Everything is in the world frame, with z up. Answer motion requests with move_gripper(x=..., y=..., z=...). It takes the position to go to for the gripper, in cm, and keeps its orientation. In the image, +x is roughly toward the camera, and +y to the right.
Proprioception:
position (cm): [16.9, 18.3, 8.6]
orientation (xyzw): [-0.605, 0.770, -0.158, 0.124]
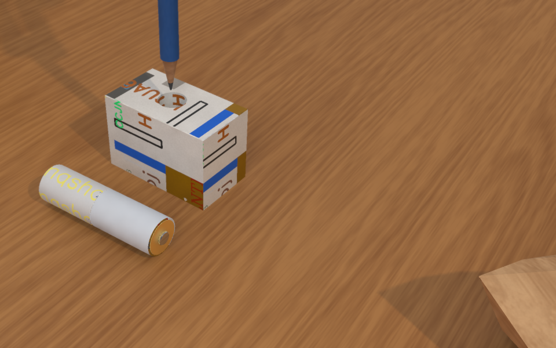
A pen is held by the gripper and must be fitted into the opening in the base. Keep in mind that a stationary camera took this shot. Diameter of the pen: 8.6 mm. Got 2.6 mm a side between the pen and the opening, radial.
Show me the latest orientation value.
[-0.605, 0.770, -0.158, 0.124]
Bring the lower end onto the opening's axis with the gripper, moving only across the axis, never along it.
move_gripper(x=16.7, y=18.3, z=8.6)
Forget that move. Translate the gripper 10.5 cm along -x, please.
move_gripper(x=6.4, y=18.3, z=8.6)
